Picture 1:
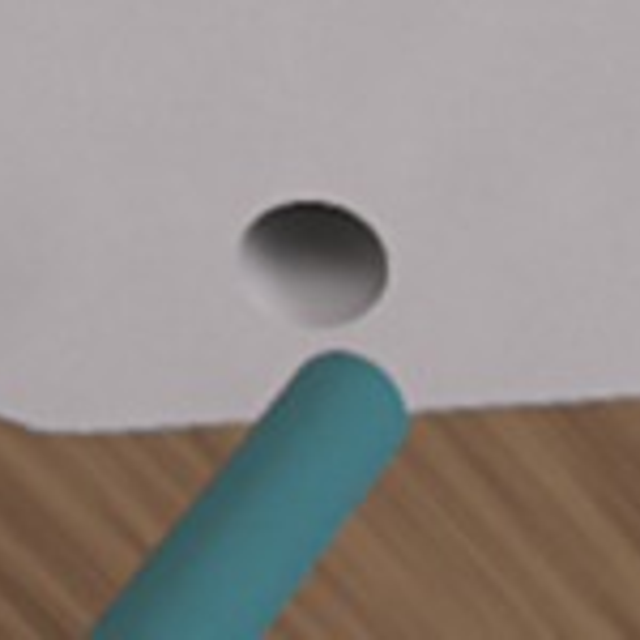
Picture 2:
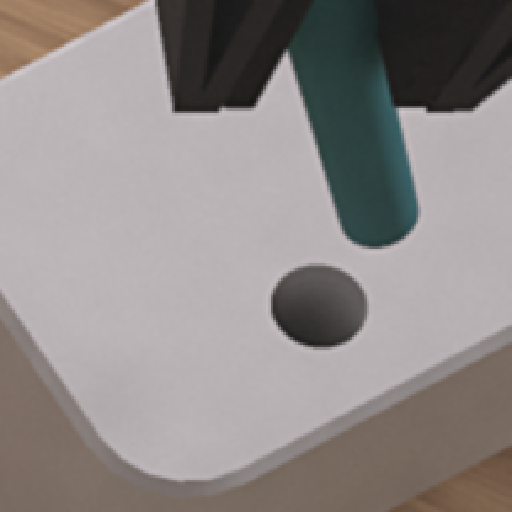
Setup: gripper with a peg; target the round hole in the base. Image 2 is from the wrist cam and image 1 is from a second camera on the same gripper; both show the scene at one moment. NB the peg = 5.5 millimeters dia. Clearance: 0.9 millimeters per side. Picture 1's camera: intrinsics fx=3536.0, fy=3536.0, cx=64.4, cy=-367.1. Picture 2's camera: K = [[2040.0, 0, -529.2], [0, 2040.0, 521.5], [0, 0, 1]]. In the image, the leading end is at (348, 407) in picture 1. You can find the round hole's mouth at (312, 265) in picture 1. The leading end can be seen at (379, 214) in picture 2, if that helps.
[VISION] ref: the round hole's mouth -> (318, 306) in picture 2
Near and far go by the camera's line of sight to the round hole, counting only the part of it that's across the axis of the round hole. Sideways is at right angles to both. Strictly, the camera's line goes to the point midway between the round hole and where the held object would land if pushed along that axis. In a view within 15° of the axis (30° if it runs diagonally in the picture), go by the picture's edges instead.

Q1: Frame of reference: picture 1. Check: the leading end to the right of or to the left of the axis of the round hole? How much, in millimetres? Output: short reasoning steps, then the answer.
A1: Leading end at (348, 407), round hole at (312, 265)
Gap along the axis ≈ 12.1 mm
Pushed straight in, it lands at (362, 252)
Its miss has a component of 48.8 px to the right
Scale that way ≈ 21.19 px/mm
Offset = 48.8 / 21.19 = 2.3 mm
=> Right, 2.3 mm
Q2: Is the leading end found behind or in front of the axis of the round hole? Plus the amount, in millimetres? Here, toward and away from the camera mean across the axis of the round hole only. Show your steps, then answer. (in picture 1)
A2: Picture 1: leading end at (348, 407), round hole at (312, 265)
Picture 2: leading end at (379, 214), round hole at (318, 306)
Let g be the gap along the axis, d the offset away from picture 1's camera, and s the offset to the right in picture 1
s ≈ 2.3 mm
In picture 1 it looks 5.9 mm out along the axis: 0.56 g + 0.83 d - 0.01 s = 5.9
In picture 2 it looks 7.7 mm out along the axis: 0.46 g - 0.65 d + 0.61 s = 7.7
Solving: g = 12.2 mm, d = -1.1 mm
=> In front, 1.1 mm
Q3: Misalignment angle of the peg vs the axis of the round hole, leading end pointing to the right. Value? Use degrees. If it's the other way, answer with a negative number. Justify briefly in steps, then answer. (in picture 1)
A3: Leading end at (348, 407)
10 mm back along its center line: (265, 515)
If it were straight, that would be at (334, 552)
The difference has a component of 73.0 px to the left
At about 24.08 px/mm, that's 73.0 / 24.08 = 3.0 mm
Its tail end leans asin(3.0 / 10) = 17° that way, so its leading end points to the right
=> 17
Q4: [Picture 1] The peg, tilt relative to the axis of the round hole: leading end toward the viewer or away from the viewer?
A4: Away
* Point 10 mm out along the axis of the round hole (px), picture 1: (297, 391)
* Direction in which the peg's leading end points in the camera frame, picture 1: [0.42, -0.26, 0.87]
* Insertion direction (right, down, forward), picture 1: [0.13, -0.41, 0.90]
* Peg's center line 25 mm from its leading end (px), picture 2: (333, 41)
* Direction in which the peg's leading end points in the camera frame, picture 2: [0.48, 0.32, 0.82]
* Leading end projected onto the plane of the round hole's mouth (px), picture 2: (342, 286)
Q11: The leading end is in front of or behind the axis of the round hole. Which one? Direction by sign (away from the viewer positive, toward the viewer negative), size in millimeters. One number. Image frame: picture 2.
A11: 2.4
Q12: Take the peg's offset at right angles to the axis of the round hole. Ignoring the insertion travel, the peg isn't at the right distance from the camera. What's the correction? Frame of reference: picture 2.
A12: Bring it closer to the camera.
